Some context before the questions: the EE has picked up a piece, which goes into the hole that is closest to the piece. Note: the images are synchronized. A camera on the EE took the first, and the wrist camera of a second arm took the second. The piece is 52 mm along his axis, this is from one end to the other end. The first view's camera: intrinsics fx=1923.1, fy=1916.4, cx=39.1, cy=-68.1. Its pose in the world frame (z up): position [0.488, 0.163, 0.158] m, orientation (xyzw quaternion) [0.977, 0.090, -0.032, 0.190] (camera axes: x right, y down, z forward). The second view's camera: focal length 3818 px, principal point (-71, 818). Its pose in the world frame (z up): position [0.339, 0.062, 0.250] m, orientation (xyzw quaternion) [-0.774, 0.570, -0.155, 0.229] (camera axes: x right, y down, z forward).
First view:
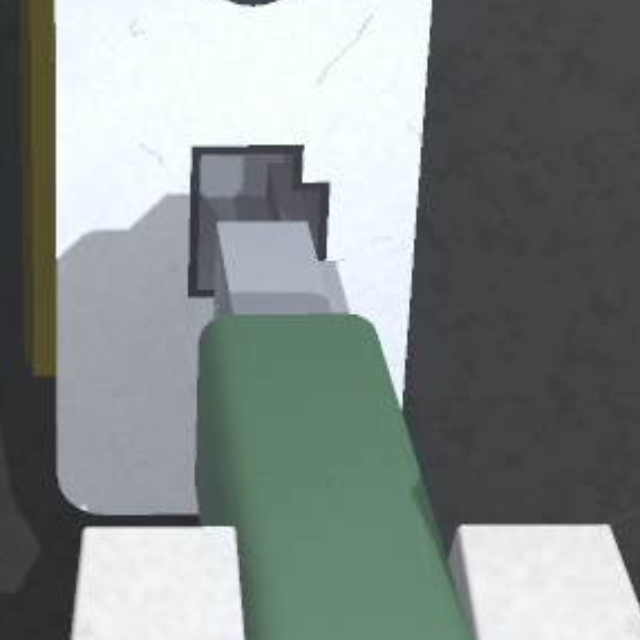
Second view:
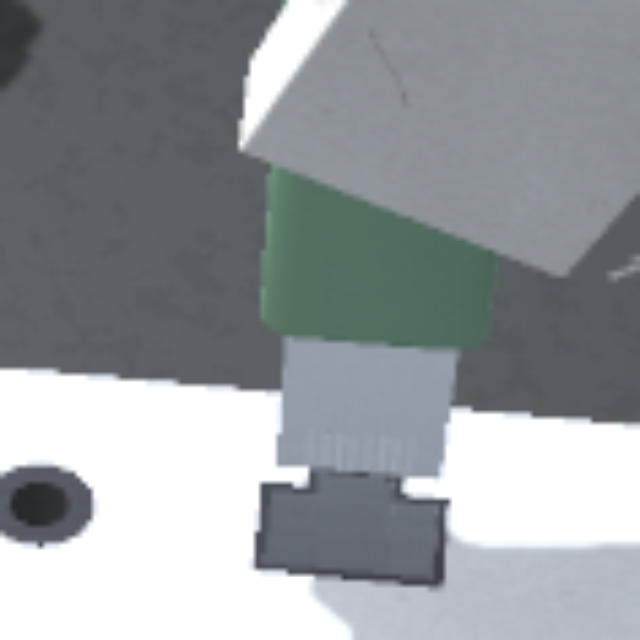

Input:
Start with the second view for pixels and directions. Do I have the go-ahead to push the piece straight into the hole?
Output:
Yes. It's lined up and straight, so guide it straight in.
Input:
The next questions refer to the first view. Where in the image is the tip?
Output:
(258, 288)
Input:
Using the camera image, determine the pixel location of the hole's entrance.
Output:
(244, 222)
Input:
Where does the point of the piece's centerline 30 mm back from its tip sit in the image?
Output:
(315, 555)
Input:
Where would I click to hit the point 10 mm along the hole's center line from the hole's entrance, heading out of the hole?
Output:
(258, 290)
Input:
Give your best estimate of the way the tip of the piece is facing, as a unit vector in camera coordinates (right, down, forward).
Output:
[-0.01, -0.36, 0.93]
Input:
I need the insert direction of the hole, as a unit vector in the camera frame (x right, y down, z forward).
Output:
[0.00, -0.37, 0.93]
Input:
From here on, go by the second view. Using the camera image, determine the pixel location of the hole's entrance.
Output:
(351, 534)
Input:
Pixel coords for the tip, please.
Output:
(361, 440)
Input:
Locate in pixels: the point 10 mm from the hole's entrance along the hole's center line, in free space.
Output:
(362, 439)
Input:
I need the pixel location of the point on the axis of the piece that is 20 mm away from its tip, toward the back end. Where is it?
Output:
(382, 232)
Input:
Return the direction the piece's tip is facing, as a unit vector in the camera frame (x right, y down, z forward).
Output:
[0.02, 0.61, 0.79]
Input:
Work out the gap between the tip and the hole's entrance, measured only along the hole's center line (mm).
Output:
9.8 mm
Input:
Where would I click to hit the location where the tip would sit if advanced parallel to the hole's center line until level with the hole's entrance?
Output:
(350, 534)
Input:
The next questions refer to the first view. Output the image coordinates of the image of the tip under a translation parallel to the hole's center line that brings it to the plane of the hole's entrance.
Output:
(245, 221)
